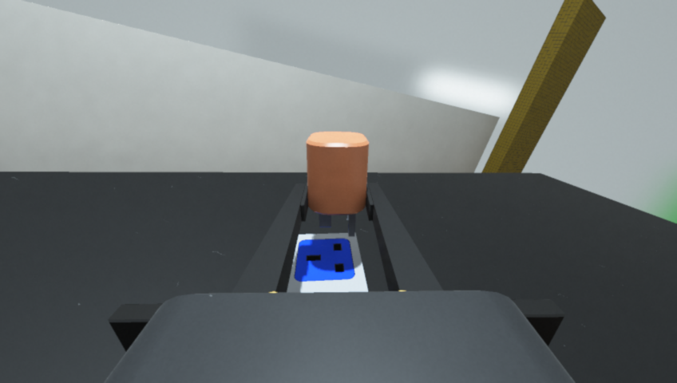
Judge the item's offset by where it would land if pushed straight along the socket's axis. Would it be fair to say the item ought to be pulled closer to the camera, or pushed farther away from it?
pulled
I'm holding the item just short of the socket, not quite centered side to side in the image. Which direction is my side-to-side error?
Rightward.
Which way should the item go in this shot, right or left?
It should go left.
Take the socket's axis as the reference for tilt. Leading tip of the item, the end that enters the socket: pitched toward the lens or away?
Toward the lens
